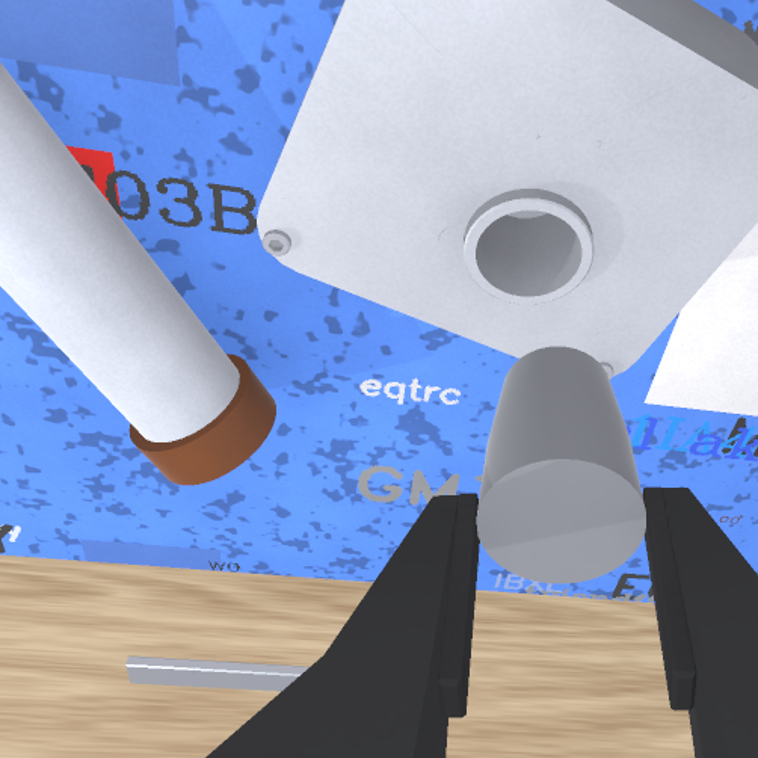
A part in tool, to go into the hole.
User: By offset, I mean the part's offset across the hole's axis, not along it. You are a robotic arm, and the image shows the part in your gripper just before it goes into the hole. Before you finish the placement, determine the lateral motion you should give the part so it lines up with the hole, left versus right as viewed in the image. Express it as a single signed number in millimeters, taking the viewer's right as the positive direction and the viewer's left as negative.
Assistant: -3.5 mm
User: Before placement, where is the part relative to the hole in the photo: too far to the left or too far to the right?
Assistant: It's too far to the right.
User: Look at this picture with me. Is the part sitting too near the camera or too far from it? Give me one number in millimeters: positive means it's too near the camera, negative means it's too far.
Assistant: +2.5 mm
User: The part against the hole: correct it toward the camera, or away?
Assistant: away
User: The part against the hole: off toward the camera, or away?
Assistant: toward the camera
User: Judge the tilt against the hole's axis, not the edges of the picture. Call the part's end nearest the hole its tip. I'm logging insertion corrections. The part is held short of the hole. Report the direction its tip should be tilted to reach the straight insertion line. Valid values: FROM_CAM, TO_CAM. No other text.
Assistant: TO_CAM
